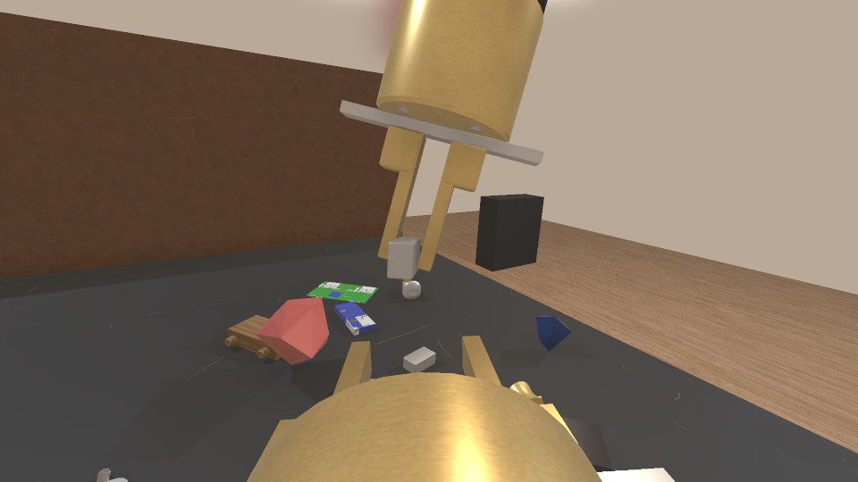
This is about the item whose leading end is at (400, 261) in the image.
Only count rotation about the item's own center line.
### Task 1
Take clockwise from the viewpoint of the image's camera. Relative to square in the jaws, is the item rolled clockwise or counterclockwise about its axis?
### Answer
counterclockwise

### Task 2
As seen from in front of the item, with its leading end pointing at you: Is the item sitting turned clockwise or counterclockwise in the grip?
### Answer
counterclockwise
